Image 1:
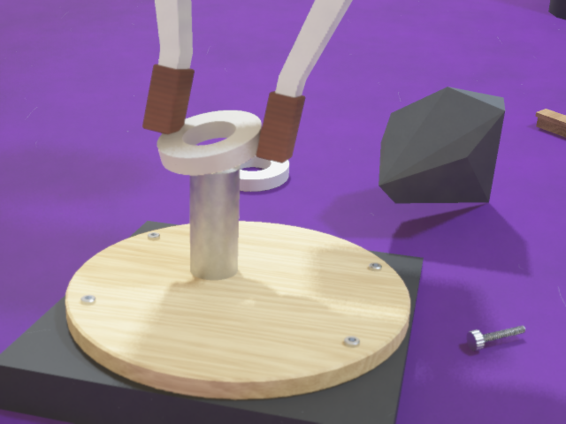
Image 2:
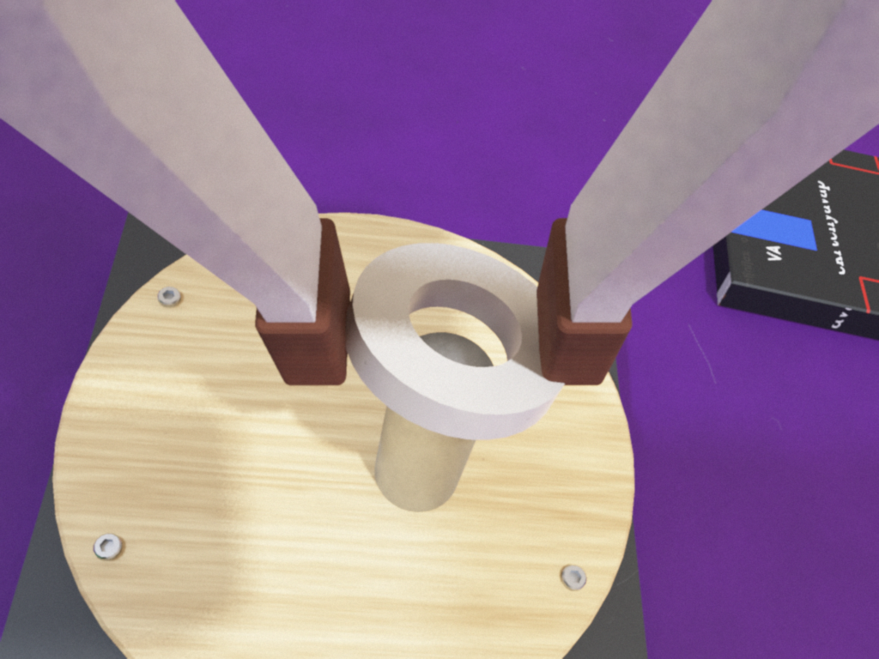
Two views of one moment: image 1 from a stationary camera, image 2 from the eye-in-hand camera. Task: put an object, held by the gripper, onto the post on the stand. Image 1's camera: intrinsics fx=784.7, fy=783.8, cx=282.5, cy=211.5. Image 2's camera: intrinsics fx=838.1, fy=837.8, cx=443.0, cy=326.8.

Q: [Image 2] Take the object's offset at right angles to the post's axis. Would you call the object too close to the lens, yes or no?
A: No
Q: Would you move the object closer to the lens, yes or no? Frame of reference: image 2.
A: Yes
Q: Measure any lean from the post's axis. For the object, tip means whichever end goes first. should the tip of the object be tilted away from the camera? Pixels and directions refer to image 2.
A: yes
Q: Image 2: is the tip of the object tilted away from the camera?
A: no
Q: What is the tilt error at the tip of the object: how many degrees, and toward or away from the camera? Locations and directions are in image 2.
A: 14° toward the camera
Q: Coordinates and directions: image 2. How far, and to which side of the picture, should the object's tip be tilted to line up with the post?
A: 6° to the right
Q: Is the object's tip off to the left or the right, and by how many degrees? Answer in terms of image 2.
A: The left, 6°
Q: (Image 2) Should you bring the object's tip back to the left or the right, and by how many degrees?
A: The right, 6°
